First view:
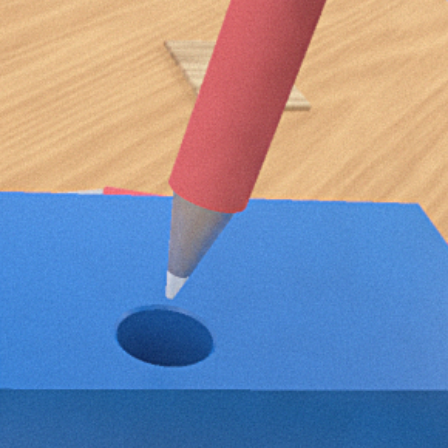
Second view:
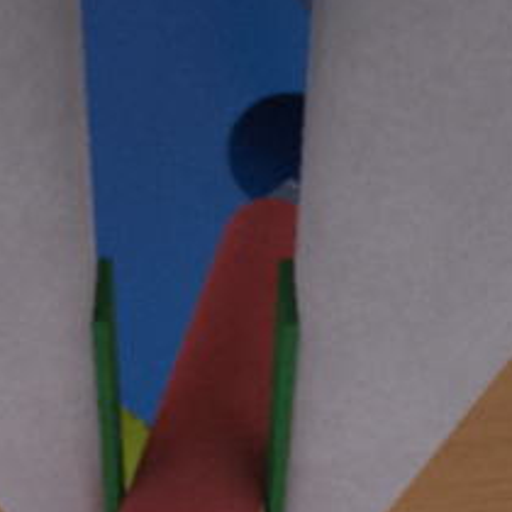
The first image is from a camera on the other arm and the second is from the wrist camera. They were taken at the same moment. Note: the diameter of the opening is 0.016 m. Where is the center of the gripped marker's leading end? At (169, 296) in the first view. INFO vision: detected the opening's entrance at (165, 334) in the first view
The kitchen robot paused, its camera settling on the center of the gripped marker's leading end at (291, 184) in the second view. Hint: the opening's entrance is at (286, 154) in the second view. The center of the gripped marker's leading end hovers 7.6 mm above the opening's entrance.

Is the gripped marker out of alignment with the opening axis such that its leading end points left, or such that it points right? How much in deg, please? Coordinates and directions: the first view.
left, 11°

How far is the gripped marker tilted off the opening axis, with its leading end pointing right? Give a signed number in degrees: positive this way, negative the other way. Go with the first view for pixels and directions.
-11

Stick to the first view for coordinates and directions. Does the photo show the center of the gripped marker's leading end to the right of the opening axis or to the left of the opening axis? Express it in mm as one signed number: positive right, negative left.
0

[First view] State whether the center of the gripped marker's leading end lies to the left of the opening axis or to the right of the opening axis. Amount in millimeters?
0 mm

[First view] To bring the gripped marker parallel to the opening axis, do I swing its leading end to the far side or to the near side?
far side

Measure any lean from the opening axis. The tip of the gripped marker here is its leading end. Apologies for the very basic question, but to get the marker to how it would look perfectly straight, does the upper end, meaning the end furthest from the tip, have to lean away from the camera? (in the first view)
No
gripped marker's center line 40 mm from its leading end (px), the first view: (256, 60)
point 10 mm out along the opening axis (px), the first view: (172, 283)
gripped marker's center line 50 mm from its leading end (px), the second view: (229, 387)
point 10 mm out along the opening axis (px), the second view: (289, 194)
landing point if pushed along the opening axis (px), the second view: (288, 154)
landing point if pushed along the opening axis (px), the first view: (164, 335)
